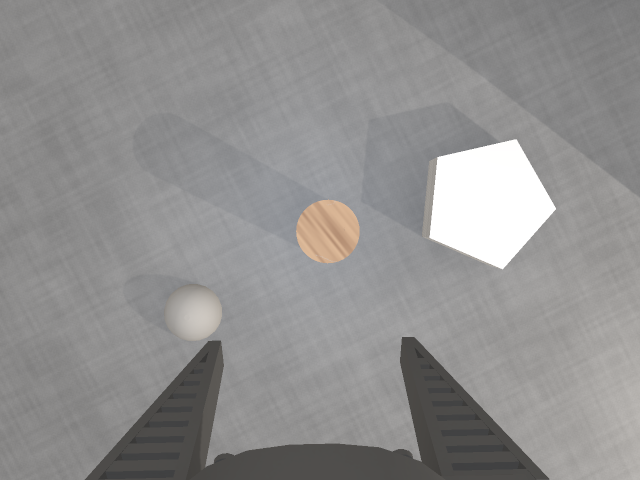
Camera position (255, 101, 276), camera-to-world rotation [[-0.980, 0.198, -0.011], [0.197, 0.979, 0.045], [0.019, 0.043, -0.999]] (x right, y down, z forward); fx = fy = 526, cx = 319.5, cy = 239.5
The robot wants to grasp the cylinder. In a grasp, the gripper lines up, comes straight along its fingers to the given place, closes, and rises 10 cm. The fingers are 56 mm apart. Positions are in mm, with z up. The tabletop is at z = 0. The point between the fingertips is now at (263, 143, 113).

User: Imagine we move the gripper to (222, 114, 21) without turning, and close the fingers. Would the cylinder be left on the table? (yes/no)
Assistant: yes
